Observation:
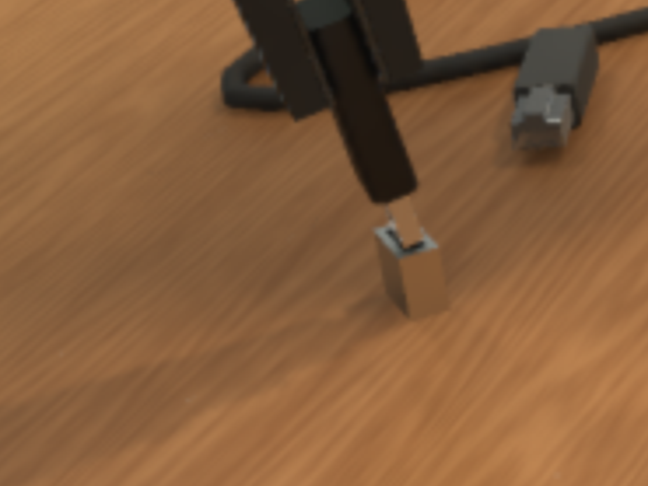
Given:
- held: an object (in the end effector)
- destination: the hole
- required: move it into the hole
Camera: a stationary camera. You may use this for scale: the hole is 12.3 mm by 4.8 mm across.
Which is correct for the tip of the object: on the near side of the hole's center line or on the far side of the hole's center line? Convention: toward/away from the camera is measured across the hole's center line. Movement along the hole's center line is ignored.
near side

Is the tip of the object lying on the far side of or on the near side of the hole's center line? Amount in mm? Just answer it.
2.7 mm to the near side

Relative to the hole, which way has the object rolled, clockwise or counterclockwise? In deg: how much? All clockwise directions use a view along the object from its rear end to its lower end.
Hard to tell from this view: probably between 10° clockwise and 18° counterclockwise. I'd look again from closer, or from another side.

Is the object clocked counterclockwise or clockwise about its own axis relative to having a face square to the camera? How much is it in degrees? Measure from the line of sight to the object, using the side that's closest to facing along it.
Hard to tell from this view: somewhere between 15° clockwise and 13° counterclockwise. A closer look or another angle would help.
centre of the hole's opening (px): (405, 238)
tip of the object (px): (407, 232)
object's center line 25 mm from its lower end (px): (367, 127)
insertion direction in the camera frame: [0.13, 0.88, 0.45]
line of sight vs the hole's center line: 64°
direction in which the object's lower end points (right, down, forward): [0.28, 0.82, 0.50]
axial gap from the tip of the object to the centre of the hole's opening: 2.6 mm
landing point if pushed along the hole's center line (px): (409, 243)
